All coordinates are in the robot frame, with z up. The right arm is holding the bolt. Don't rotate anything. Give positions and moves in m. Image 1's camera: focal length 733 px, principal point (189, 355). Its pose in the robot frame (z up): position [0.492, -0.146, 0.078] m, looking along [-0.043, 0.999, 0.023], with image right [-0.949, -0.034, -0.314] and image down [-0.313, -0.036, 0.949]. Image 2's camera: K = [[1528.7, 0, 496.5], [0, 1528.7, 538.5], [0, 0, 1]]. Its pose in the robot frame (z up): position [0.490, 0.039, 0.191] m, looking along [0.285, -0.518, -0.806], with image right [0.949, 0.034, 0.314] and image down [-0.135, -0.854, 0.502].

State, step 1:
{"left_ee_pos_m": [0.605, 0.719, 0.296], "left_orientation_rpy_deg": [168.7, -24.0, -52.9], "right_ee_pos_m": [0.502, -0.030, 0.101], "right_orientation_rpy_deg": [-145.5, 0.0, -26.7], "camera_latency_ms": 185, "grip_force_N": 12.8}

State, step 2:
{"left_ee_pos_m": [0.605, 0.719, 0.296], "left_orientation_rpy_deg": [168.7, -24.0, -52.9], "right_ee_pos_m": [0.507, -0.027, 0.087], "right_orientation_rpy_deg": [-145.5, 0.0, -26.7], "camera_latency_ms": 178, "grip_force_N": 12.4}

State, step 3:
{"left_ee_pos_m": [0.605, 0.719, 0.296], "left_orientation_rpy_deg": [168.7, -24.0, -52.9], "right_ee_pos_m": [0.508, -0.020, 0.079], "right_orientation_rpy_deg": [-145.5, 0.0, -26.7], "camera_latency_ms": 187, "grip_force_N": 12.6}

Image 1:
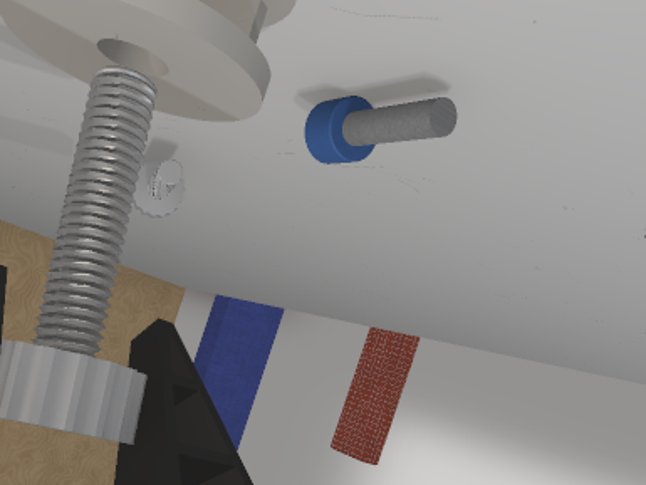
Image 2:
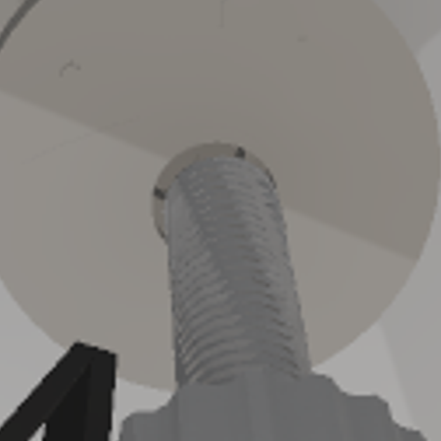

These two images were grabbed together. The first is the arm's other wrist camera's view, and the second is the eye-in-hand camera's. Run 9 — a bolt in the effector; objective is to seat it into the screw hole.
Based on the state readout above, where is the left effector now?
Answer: [0.605, 0.719, 0.296]
